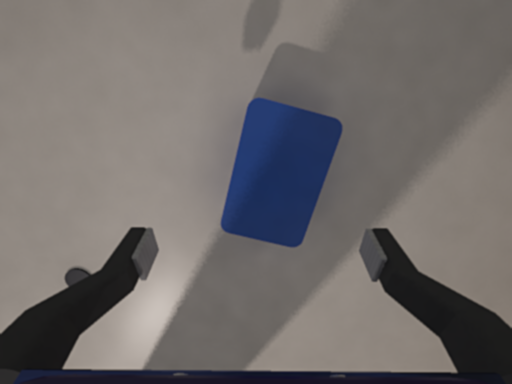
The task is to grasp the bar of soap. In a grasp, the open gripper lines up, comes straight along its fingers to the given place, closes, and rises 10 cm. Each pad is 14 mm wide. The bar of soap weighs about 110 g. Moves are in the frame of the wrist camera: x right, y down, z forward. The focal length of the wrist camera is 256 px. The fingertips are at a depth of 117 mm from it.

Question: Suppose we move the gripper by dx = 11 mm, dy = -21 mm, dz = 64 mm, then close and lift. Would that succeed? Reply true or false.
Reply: true
